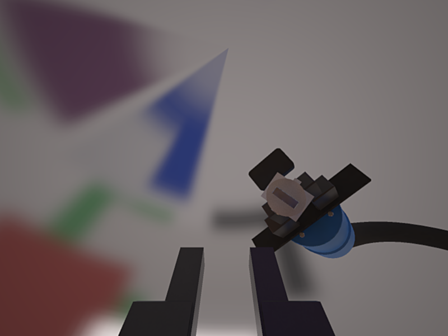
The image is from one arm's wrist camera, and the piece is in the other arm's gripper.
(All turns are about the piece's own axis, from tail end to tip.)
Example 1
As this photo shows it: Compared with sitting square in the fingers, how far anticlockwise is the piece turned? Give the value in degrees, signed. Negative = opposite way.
+15.2
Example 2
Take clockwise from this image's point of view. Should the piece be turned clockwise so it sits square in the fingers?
yes
